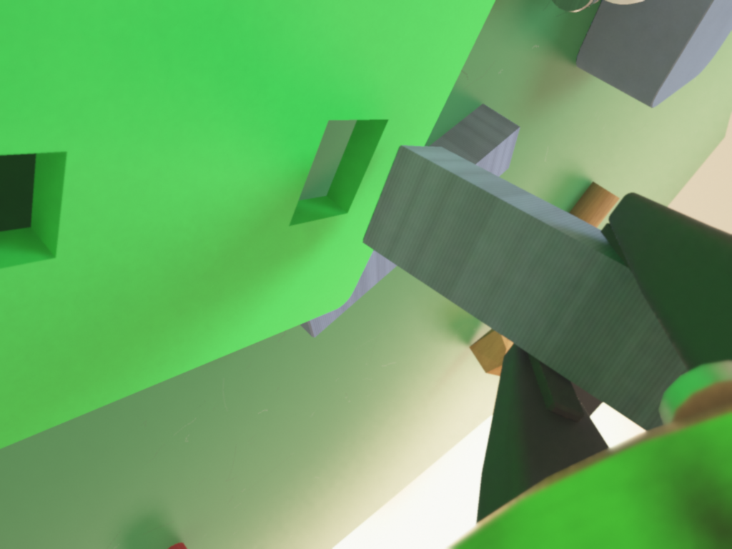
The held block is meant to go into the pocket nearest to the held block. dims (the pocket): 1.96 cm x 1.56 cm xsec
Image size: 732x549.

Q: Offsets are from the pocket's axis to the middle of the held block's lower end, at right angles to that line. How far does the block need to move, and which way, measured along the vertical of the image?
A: 4 mm toward the bottom

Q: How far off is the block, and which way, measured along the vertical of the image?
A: 4 mm toward the top

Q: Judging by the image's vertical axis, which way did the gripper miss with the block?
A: Up

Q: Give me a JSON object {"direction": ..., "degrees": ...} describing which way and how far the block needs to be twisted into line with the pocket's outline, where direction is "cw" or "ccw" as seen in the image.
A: {"direction": "ccw", "degrees": 5}

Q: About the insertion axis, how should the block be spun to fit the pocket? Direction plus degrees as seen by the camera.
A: CCW 5°

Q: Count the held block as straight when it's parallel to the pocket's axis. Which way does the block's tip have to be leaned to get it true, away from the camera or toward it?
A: Toward

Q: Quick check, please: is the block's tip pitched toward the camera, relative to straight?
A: No

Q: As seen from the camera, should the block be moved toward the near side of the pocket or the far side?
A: near

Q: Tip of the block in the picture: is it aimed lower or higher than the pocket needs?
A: lower

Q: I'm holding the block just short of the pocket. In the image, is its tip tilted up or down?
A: Down
